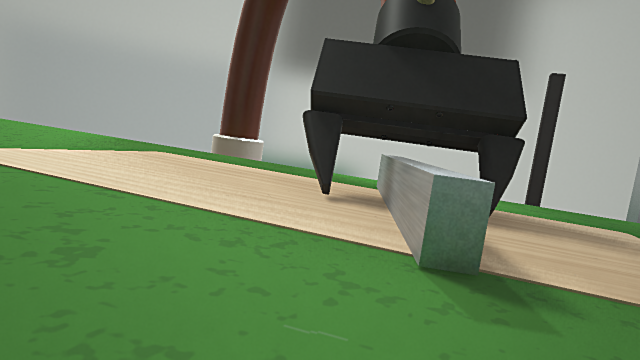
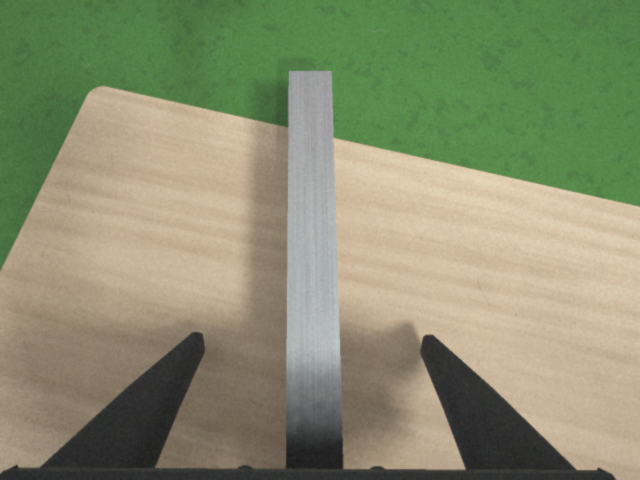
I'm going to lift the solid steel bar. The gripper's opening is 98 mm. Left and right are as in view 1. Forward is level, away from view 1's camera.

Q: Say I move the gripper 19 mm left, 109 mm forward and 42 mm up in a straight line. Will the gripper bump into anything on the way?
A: No.
